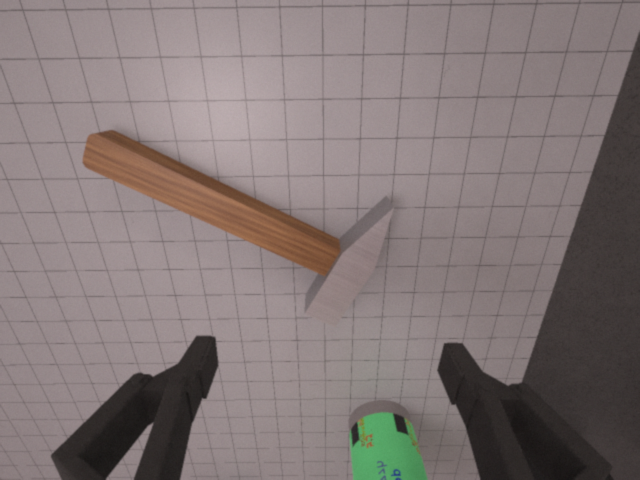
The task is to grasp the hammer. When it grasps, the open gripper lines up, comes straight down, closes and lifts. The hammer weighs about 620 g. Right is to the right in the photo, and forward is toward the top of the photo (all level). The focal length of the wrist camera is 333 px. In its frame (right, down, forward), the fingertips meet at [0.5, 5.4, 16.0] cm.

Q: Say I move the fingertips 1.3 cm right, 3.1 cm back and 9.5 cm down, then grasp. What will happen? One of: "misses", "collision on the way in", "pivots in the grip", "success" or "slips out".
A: misses

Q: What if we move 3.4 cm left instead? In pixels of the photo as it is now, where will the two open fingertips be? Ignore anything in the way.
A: [145, 350] and [369, 356]

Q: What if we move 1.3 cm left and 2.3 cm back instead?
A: [196, 385] and [407, 390]
